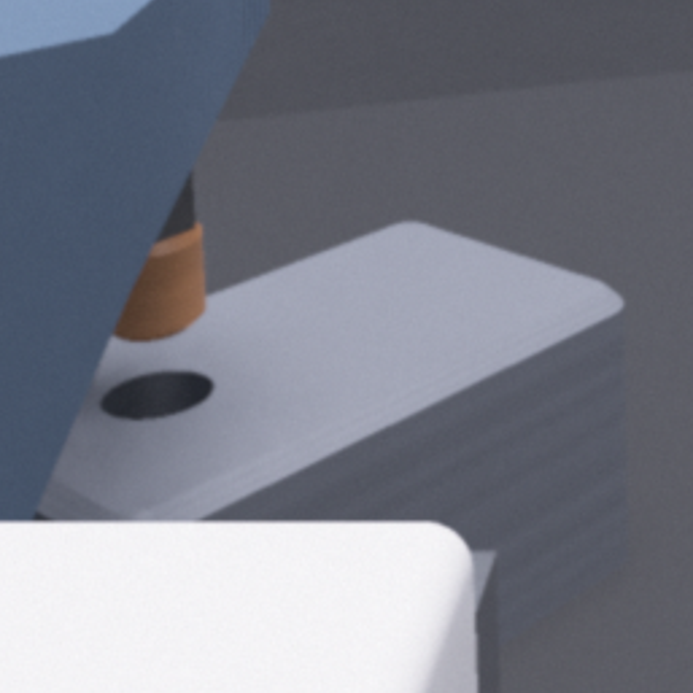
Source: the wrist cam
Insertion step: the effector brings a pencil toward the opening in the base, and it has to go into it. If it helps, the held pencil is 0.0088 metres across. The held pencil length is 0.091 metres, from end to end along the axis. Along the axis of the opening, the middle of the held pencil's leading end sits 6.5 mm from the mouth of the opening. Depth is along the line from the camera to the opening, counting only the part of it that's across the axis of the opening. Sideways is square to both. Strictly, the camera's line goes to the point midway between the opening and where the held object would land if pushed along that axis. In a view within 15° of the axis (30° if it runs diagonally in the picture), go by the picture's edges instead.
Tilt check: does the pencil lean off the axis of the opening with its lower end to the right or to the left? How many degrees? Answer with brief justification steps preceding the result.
Lower end at [153, 323]
10 mm back along its center line: [146, 215]
If it were straight, that would be at [146, 213]
The difference has a component of 0.8 px to the left
At about 12.57 px/mm, that's 0.8 / 12.57 = 0.1 mm
Its upper end leans asin(0.1 / 10) = 1° that way, so its lower end points to the right
So: 1° right
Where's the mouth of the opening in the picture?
[157, 394]
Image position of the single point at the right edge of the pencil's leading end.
[194, 317]
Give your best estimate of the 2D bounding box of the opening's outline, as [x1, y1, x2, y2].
[100, 370, 214, 420]
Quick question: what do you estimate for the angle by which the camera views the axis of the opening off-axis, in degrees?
65
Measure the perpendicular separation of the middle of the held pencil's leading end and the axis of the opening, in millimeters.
0.0
